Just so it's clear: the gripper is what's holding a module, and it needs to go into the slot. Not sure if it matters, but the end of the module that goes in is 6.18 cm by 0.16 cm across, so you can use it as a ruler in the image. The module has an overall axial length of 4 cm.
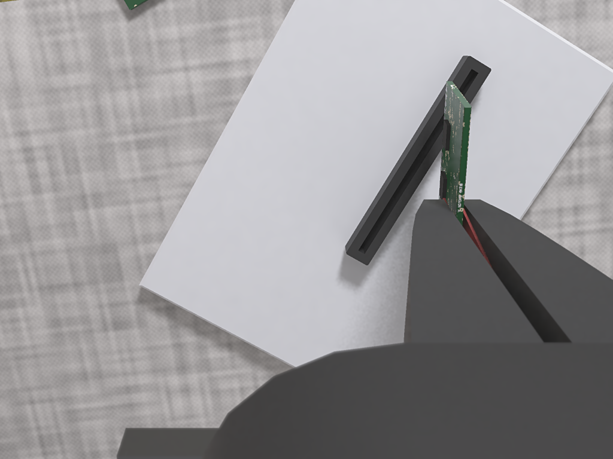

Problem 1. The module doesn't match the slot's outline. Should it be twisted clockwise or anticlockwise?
clockwise
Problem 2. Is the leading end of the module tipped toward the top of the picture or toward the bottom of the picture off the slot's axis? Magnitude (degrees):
5° up
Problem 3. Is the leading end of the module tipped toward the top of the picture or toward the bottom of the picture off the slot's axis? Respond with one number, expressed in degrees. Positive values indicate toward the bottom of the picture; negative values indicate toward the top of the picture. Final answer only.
-5
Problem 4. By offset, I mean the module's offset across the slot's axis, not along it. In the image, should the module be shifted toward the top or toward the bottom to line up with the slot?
Toward the top
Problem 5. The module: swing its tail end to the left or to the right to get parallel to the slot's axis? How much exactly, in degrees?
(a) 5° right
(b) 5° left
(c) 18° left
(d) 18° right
a
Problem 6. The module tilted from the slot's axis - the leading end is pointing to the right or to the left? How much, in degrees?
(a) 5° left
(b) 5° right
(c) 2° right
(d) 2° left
b
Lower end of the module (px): (441,190)
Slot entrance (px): (416,164)
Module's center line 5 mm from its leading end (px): (443,195)
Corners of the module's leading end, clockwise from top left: (445,85), (451,85), (438,284), (433,284)
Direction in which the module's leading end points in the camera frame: [0.09, -0.34, 0.94]
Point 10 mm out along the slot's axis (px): (421,170)
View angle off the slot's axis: 13°
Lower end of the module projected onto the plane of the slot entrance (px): (437,185)
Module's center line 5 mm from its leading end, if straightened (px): (445,193)
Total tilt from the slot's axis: 7°
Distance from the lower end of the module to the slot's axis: 9 mm
